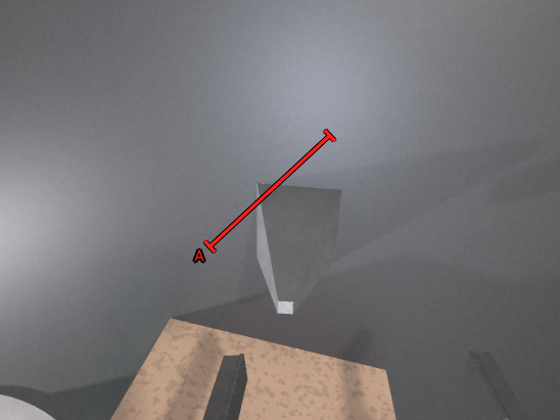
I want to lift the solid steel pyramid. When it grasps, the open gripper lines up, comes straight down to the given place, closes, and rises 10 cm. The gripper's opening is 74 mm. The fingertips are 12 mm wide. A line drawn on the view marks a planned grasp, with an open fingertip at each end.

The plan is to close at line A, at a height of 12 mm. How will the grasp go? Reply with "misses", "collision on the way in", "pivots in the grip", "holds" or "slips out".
slips out
